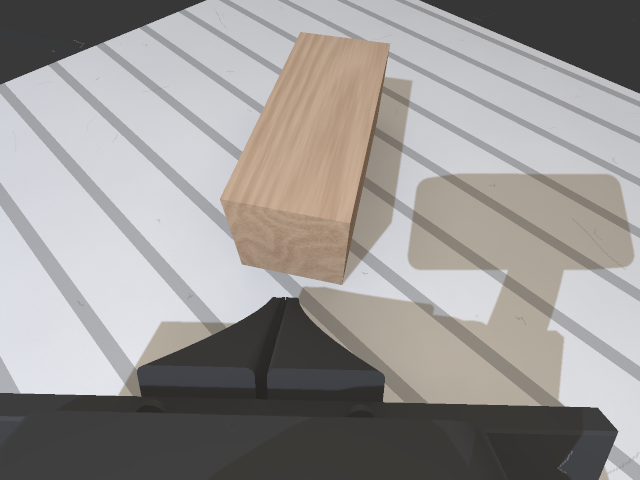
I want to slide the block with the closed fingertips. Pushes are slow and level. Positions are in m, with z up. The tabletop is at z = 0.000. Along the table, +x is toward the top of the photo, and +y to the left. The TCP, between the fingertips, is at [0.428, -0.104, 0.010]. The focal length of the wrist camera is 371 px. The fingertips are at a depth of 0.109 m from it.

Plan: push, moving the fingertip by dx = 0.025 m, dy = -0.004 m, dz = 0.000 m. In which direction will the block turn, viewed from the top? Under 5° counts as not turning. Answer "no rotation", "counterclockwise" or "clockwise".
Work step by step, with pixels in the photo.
The push goes from [285, 318] to [301, 245].
In the photo, it goes mostly up.
The center of mass is at [319, 148]. Projected to the push's height, it's at [319, 164].
The push's line passes through the center of mass.
Pushing up, through the center of mass, slides it with almost no turn.
Answer: no rotation
